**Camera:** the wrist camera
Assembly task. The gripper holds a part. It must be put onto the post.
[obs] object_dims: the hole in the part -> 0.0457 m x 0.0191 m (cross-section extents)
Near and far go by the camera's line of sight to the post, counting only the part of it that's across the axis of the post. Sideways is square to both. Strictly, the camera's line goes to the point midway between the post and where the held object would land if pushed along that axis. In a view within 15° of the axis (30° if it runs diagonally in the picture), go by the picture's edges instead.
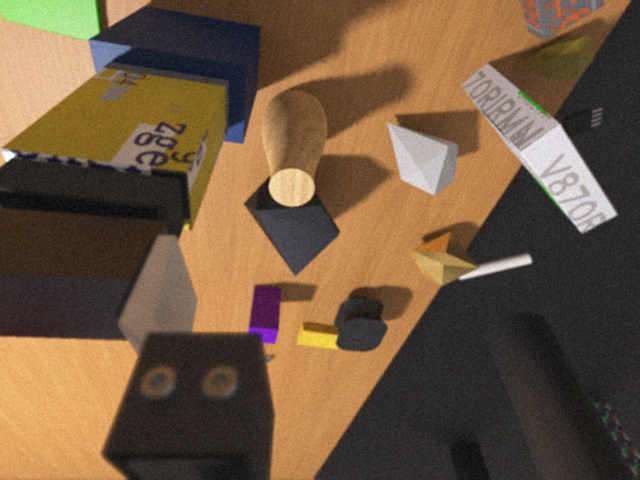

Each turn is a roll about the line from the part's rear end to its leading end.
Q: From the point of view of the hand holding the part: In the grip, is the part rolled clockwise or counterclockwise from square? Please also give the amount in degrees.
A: 9° clockwise
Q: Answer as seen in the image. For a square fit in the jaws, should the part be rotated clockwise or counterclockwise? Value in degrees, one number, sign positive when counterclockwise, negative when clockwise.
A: 9
